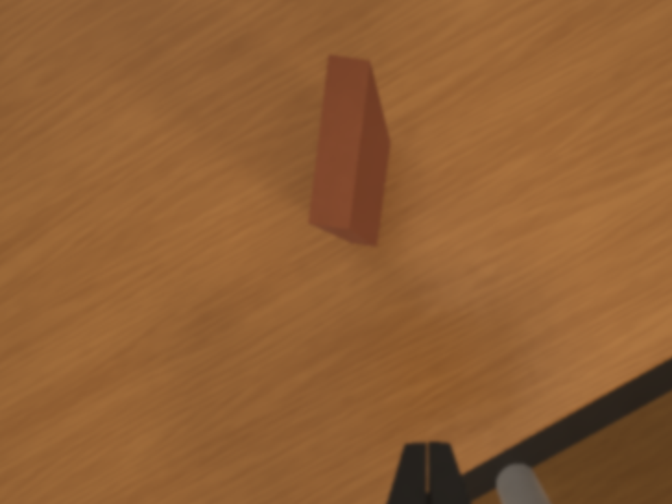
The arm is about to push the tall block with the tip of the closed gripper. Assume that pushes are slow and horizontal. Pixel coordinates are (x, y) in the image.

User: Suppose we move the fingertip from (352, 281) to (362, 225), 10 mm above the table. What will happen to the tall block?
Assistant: It slides along with almost no turn.
